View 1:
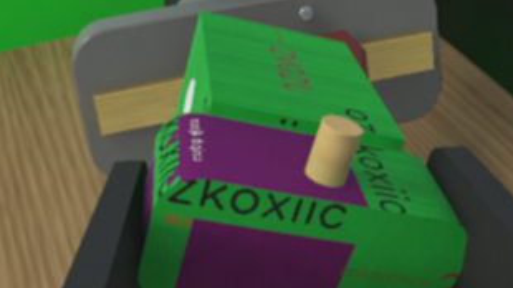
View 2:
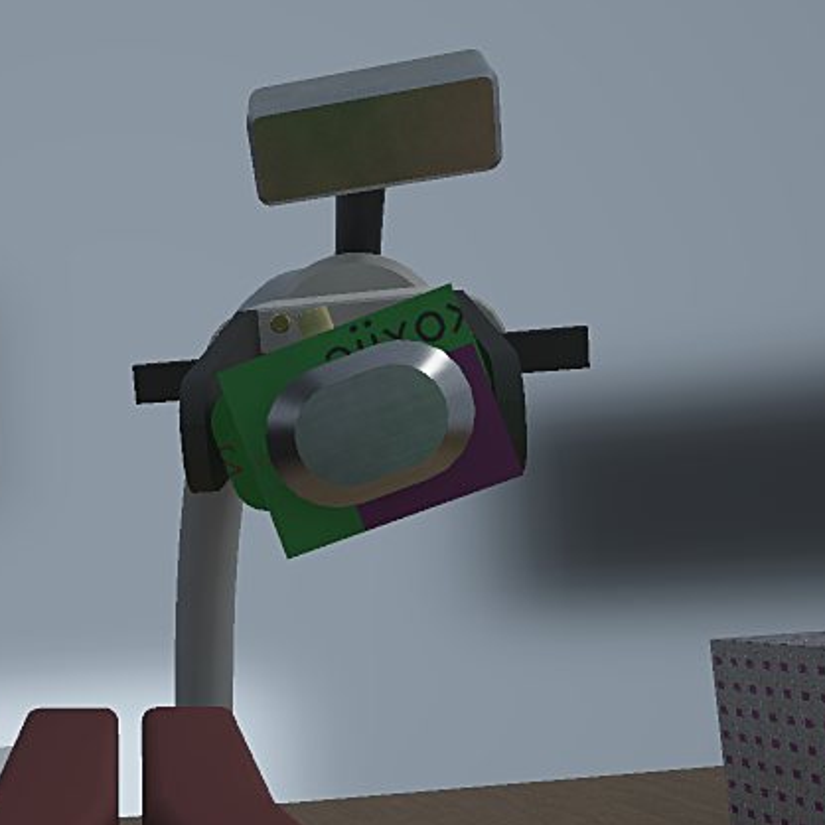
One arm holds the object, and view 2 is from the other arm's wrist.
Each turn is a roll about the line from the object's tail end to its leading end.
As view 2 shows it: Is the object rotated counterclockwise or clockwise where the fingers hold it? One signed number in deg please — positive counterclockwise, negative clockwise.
16
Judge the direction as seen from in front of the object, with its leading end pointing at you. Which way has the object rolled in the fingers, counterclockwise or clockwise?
counterclockwise
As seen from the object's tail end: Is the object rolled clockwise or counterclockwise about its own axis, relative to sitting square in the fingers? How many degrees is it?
clockwise, 16 deg
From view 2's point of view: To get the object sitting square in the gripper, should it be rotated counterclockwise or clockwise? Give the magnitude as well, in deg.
clockwise, 16 deg
